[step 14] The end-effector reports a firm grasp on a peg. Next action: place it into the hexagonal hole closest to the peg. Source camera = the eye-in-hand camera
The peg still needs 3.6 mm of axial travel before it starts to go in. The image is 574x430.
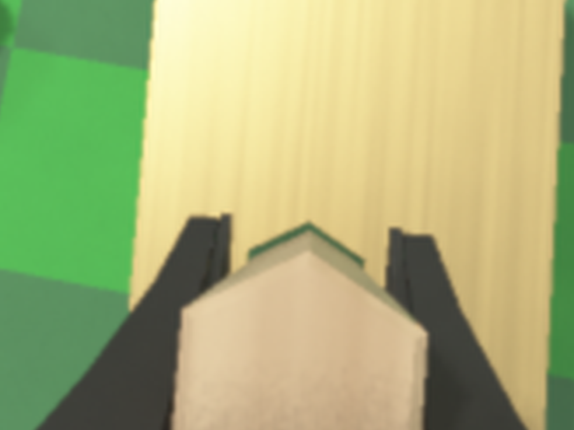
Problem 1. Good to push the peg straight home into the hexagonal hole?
Yes. It's lined up and straight, so push it straight in.
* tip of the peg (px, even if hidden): [305, 290]
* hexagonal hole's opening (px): [303, 289]
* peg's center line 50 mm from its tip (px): [303, 324]
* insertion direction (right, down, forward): [0.09, 0.14, 0.99]
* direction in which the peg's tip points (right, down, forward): [0.09, 0.14, 0.99]
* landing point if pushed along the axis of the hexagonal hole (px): [305, 289]
